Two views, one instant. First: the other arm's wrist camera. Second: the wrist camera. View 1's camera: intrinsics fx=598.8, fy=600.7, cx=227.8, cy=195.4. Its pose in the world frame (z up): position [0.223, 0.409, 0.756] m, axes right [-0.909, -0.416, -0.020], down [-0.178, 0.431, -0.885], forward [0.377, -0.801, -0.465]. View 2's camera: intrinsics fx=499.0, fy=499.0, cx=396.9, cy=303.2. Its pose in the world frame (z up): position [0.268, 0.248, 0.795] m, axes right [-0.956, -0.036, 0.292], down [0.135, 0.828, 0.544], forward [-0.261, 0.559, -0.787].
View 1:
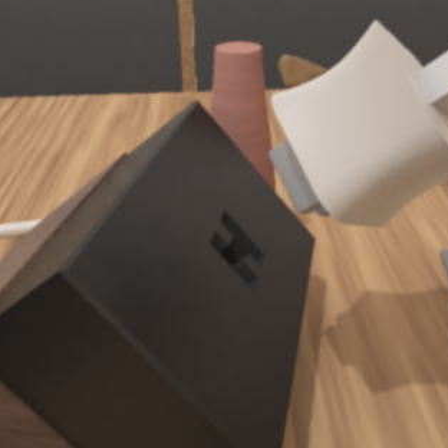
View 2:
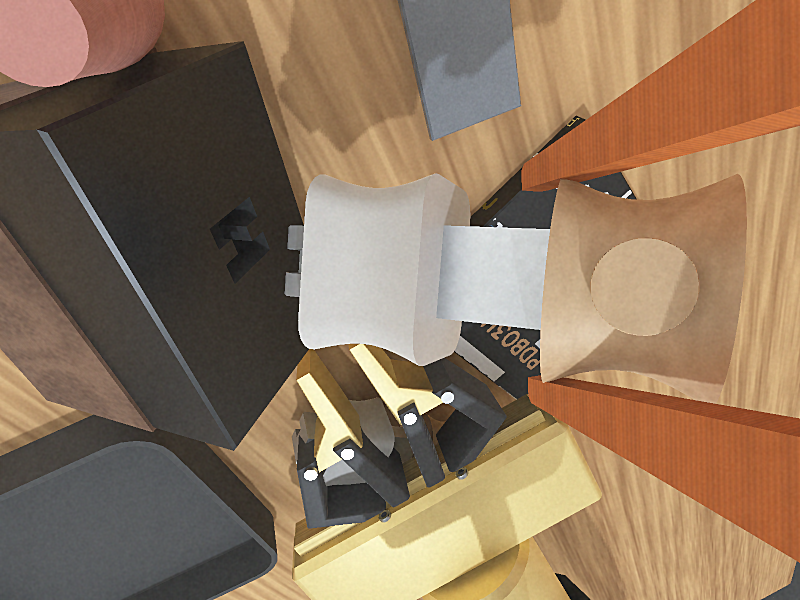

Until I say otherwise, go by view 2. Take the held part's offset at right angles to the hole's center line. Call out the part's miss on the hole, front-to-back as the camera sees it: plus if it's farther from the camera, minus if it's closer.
-4 mm
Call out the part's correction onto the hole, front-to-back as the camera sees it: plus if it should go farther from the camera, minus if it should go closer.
+4 mm
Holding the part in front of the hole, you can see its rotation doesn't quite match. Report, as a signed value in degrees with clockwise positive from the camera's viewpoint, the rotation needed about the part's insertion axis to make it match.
-37 degrees
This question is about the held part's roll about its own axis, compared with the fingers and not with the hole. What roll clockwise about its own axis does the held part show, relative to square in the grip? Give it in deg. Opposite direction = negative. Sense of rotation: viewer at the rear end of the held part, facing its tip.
1
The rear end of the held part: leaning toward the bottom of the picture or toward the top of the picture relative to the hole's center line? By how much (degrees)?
Up, 1°
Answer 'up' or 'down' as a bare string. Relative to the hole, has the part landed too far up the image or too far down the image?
down
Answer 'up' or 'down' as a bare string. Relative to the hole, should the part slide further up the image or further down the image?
up
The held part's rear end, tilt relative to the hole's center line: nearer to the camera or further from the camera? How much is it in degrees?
0°
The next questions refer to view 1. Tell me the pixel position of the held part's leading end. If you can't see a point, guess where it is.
(297, 186)
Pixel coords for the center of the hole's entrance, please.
(239, 249)
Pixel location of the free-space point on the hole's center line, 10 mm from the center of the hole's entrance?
(273, 228)
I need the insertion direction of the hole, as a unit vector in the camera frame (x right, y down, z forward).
[-0.74, 0.51, 0.45]
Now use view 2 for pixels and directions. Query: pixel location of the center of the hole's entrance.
(242, 240)
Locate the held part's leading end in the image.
(305, 262)
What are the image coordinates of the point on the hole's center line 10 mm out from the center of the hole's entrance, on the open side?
(276, 242)
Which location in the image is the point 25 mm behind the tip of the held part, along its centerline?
(412, 270)
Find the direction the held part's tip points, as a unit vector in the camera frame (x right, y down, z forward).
[-0.91, -0.10, 0.40]
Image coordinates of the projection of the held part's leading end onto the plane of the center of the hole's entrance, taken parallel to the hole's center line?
(229, 255)
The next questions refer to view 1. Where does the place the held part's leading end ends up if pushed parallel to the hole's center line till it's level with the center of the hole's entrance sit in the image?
(223, 234)
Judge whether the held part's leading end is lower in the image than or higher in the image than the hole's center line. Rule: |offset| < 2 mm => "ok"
Higher
